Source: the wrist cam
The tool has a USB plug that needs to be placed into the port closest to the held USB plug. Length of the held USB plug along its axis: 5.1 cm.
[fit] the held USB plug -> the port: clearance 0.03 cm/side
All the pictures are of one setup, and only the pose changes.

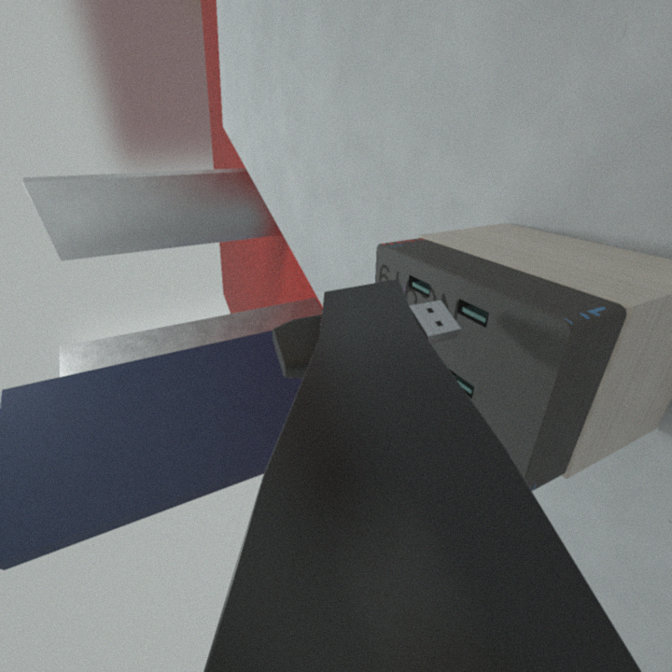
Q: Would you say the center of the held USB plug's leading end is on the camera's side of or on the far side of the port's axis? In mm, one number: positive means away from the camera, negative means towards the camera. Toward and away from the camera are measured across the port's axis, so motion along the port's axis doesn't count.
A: 0.1
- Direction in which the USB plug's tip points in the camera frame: [0.94, -0.18, 0.30]

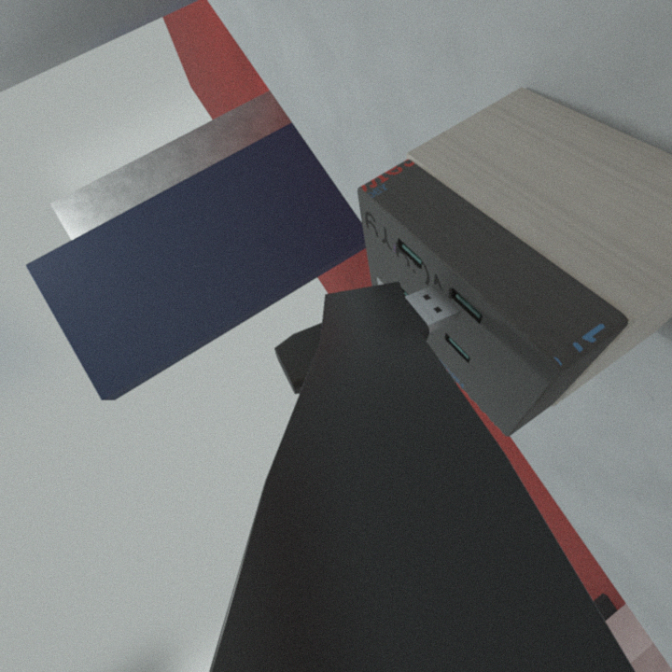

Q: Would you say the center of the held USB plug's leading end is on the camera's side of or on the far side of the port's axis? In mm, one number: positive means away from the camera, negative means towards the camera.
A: 1.9
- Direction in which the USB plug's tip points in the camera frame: [0.89, -0.37, 0.26]

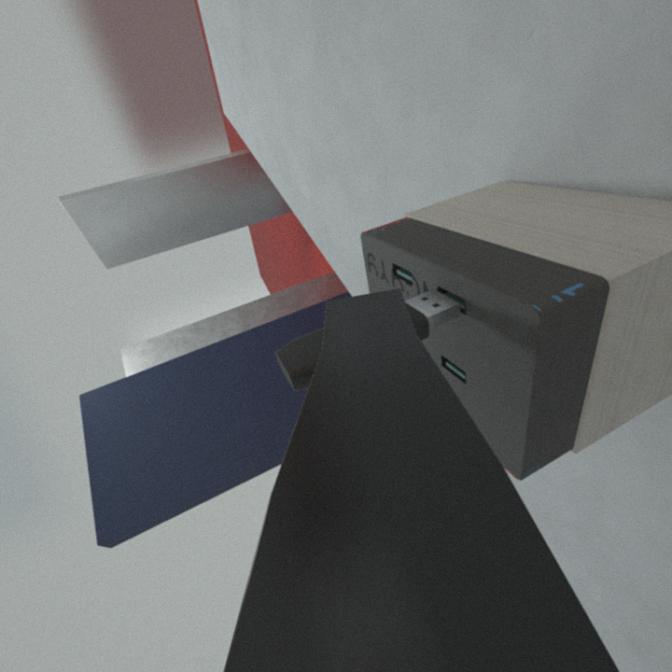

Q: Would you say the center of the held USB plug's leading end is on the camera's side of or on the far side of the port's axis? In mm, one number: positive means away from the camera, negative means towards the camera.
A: 0.0
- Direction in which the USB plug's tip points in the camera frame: [0.89, -0.37, 0.26]

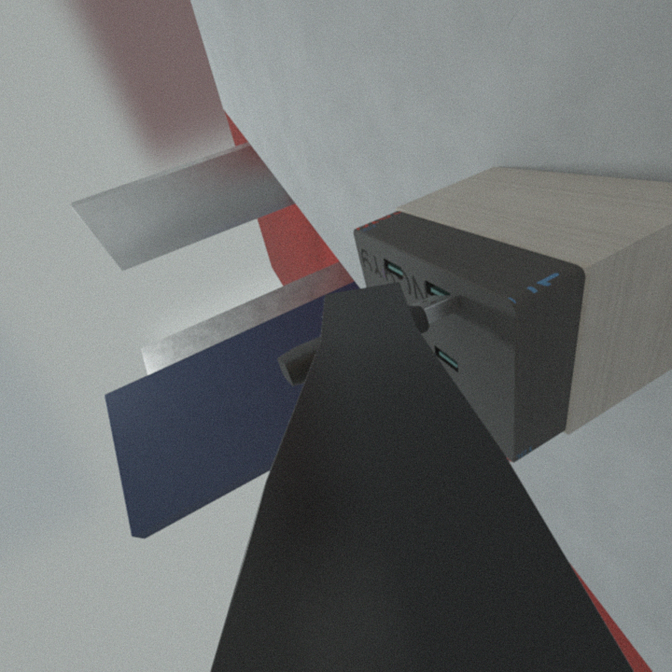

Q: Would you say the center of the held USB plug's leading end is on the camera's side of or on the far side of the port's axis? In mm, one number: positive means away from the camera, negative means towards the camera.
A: -4.1
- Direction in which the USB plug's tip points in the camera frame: [0.89, -0.37, 0.26]

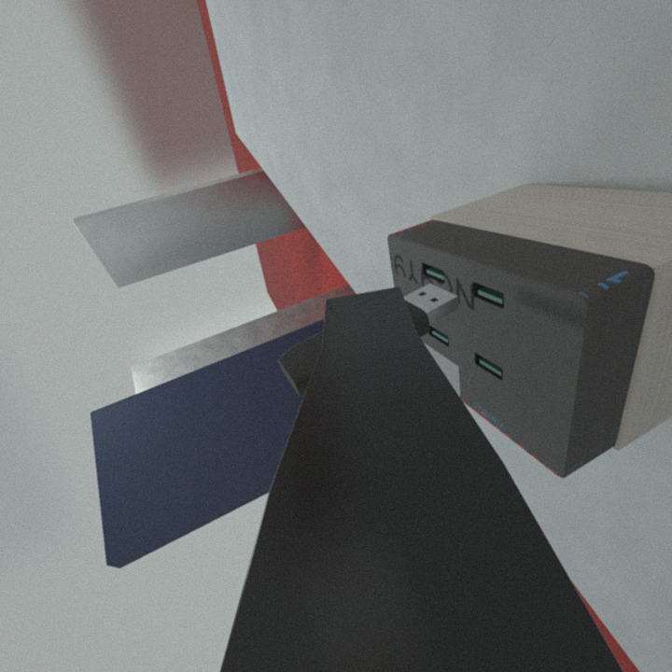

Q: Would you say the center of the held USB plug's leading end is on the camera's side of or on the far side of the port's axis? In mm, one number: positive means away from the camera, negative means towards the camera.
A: 2.4
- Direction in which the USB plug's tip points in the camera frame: [0.86, -0.44, 0.26]
